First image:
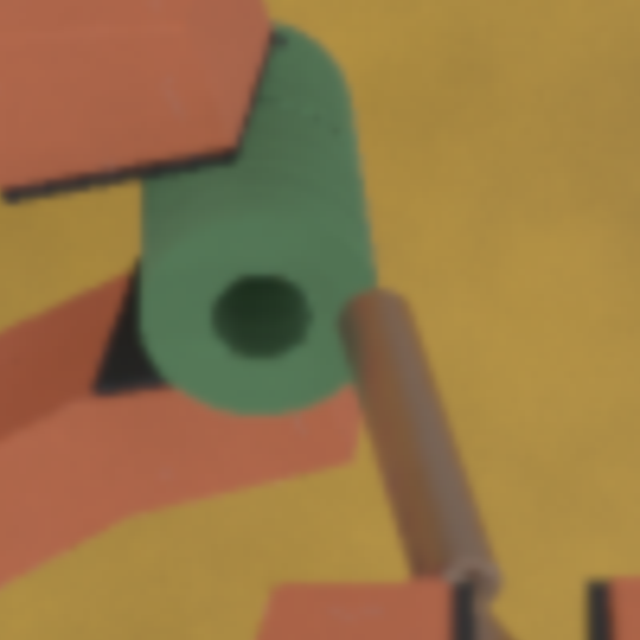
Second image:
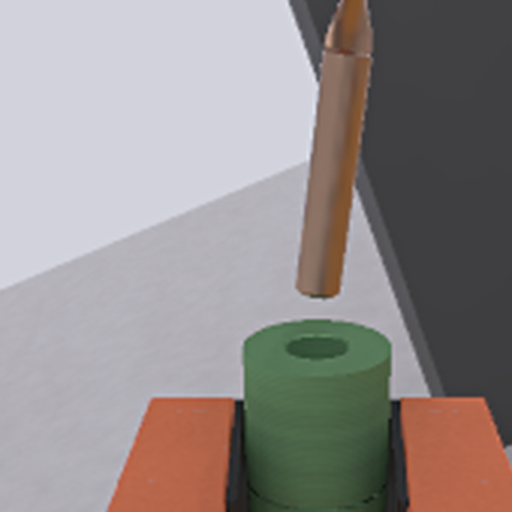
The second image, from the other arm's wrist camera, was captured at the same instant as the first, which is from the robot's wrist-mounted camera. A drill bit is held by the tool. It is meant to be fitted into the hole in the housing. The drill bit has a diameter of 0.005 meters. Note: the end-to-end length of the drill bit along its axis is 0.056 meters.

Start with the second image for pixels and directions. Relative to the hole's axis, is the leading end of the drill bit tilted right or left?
Left
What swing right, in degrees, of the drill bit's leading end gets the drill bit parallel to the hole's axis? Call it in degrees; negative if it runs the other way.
7
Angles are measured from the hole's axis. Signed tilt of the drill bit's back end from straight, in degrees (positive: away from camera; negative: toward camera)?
+5°
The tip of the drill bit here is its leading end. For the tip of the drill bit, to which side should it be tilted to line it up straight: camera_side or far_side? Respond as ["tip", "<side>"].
["tip", "far_side"]
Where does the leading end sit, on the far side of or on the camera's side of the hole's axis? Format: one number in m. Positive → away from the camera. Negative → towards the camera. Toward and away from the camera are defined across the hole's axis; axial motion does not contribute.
0.007
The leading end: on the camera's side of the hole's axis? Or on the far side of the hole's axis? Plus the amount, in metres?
Far side, 0.007 m
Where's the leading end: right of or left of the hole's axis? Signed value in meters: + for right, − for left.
0.000
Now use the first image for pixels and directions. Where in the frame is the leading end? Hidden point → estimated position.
[373, 315]
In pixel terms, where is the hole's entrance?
[262, 319]
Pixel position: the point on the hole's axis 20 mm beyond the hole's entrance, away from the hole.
[274, 509]
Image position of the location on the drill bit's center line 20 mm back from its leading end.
[441, 530]
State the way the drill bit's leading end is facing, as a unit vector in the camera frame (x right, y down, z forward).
[-0.24, -0.69, 0.69]
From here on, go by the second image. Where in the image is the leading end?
[317, 293]
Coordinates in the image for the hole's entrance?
[317, 346]
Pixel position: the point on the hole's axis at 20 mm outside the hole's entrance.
[317, 151]
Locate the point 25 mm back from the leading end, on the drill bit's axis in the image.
[347, 52]
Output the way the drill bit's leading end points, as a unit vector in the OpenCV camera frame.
[-0.12, 0.93, 0.35]
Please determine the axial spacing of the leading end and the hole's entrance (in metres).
0.003 m
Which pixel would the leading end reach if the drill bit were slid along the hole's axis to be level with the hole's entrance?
[317, 321]
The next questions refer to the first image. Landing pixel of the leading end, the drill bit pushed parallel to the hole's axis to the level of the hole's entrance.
[369, 288]
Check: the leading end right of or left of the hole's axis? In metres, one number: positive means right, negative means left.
0.007
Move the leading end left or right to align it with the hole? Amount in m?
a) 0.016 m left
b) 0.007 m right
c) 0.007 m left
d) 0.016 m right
c
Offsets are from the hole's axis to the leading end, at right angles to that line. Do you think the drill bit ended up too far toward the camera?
Yes
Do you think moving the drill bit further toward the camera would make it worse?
Yes
